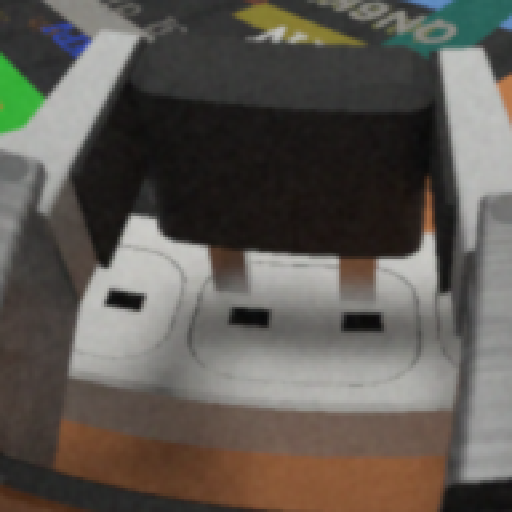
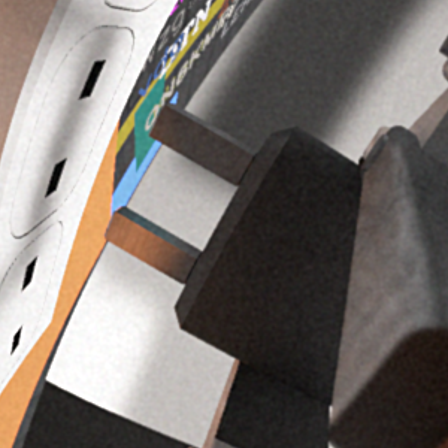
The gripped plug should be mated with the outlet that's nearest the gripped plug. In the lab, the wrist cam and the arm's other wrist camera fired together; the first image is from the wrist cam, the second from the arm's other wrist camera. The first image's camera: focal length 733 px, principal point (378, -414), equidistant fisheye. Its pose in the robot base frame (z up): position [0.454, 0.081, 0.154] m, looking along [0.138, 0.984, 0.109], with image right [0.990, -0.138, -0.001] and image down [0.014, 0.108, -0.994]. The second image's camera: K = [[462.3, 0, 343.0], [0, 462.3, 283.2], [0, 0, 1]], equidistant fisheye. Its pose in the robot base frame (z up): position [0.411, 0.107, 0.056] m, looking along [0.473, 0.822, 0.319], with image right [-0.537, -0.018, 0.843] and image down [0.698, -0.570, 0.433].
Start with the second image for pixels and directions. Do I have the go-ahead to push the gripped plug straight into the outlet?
No. Swing the gripped plug's back end 3° up in the image and 4° away from the camera, pivoting on its tip. Shift the gripped plug 1.7 mm up in the image and 5.9 mm away from the camera. Then push it straight in.
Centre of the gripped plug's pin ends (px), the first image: (295, 292)
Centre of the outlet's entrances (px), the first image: (305, 320)
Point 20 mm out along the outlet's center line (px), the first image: (300, 260)
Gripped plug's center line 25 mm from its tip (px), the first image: (289, 211)
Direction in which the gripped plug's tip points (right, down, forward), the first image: [-0.02, 1.00, -0.02]
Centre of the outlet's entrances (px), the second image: (72, 130)
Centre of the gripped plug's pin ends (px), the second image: (133, 171)
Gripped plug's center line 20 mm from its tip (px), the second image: (225, 224)
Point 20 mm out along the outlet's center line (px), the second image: (156, 173)
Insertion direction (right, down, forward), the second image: [-0.84, -0.43, -0.32]
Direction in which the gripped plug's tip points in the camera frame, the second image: [-0.84, -0.49, -0.25]
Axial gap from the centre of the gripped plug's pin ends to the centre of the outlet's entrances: 16.8 mm
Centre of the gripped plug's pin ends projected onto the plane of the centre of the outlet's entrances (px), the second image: (59, 133)
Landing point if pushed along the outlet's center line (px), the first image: (300, 341)
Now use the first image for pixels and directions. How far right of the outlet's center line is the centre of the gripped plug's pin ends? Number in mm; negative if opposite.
-1.4
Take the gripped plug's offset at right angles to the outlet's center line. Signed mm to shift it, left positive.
-1.4 mm
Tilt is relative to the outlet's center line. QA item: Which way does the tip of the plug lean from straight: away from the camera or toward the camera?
The tip leans 5° away from the camera.
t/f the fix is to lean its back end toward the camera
false
